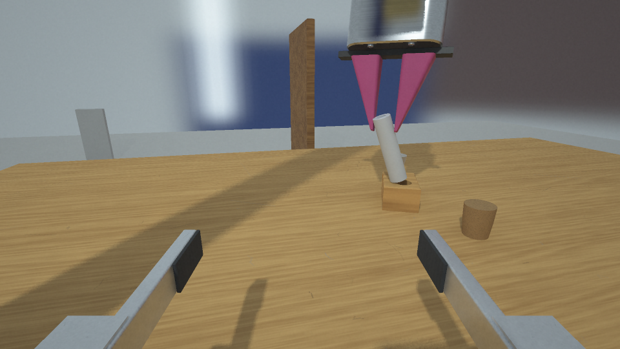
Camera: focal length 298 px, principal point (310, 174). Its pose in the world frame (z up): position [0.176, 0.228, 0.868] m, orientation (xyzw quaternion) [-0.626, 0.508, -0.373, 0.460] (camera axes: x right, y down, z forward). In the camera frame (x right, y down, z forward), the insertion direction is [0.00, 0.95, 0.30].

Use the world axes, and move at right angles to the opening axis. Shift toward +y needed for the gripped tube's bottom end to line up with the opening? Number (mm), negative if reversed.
-4.5
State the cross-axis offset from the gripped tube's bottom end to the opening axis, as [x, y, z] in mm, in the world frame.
[1.3, -4.5, 0.0]
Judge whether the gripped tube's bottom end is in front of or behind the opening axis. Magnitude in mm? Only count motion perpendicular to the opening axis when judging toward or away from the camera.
Hard to tell from this view: somewhere between 5.0 mm in front and 8.0 mm behind. I'd look again from closer, or from another side.
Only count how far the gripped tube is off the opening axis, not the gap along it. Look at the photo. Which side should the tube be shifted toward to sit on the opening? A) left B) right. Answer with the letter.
B
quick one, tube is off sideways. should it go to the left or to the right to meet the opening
to the right
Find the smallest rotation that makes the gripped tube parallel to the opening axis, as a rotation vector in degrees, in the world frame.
[19, 5, 0]
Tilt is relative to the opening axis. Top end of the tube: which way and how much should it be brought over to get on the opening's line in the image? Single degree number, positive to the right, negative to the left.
18°
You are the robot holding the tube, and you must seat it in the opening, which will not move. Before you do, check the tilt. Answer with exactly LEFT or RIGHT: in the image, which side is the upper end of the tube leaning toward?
LEFT
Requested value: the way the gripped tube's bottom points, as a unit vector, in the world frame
[0.08, -0.32, -0.94]
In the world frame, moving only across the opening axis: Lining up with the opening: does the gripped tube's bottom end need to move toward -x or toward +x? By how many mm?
Can't tell exactly from this view: probably between 4.0 mm -x and 9.0 mm +x. I'd look again from closer, or from another side.
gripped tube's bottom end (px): (398, 178)
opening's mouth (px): (402, 182)
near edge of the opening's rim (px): (402, 185)
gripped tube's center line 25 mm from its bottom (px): (391, 155)
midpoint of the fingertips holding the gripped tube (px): (383, 131)
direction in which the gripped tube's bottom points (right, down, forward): [0.33, 0.90, 0.29]
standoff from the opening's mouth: 3.7 mm
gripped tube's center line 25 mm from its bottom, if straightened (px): (400, 153)
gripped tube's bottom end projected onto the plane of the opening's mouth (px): (398, 182)
